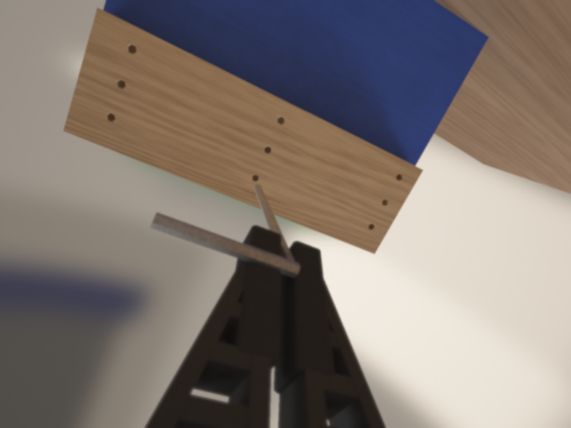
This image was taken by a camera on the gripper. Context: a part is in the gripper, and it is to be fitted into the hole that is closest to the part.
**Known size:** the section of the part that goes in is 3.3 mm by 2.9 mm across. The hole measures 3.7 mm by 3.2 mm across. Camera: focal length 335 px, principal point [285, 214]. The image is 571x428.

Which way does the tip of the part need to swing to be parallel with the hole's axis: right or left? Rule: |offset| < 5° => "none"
none
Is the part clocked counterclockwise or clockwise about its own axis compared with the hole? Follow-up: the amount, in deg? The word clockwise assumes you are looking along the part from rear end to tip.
Hard to tell from this view: probably between 12.0° clockwise and 25.0° counterclockwise. I'd look again from closer, or from another side.
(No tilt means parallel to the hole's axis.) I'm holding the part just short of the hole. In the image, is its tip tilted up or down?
Down
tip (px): [257, 187]
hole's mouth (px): [255, 177]
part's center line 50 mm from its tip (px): [271, 221]
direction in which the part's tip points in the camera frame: [-0.16, -0.28, 0.95]
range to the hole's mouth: 16.8 cm
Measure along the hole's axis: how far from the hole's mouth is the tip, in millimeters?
Can't tell exactly from nearly end-on: roughly 2 to 20 mm. A look from the side would help.
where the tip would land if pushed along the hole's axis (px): [255, 178]
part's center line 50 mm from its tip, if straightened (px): [267, 228]
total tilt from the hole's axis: 3.1°
